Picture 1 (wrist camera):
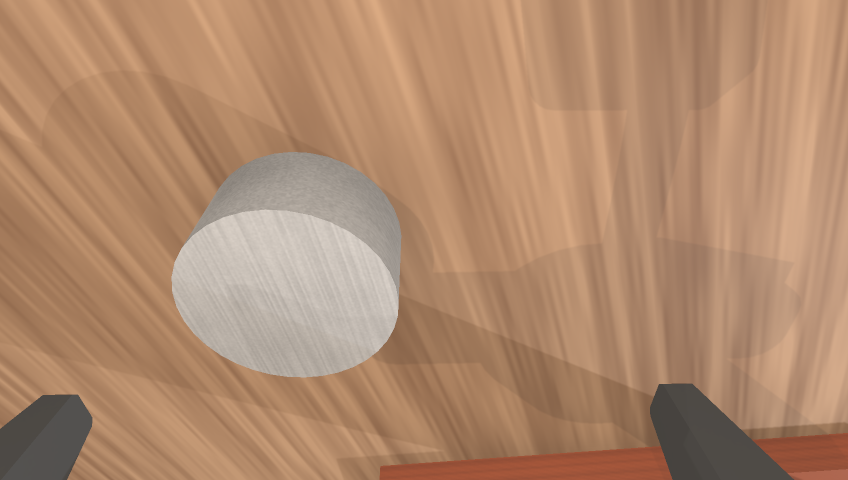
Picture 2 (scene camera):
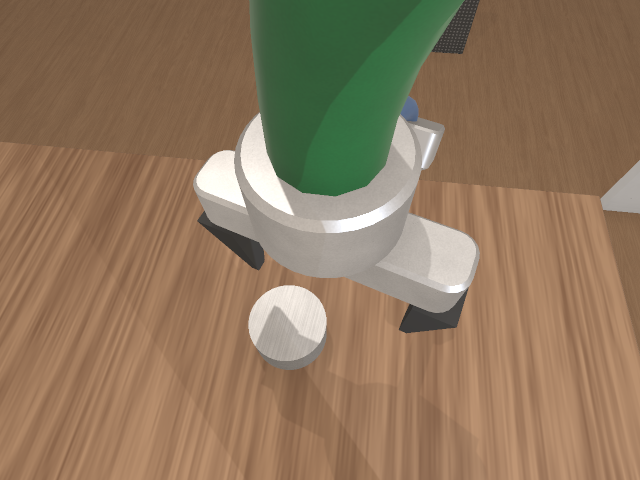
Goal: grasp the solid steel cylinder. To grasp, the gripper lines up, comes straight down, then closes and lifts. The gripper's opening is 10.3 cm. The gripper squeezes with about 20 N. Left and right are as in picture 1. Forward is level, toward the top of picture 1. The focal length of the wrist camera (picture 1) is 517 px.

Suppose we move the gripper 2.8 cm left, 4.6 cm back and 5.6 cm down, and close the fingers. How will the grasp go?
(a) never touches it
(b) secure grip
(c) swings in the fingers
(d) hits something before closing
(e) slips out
e
